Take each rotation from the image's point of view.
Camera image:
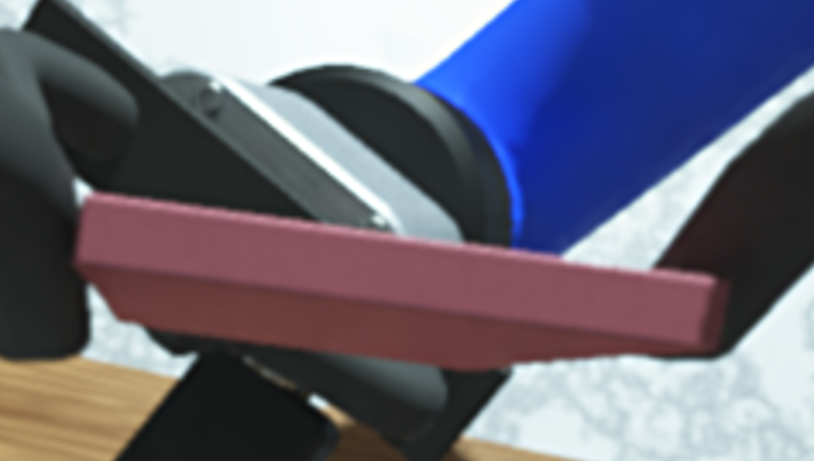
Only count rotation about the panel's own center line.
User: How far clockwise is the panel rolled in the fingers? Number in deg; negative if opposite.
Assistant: 7.5
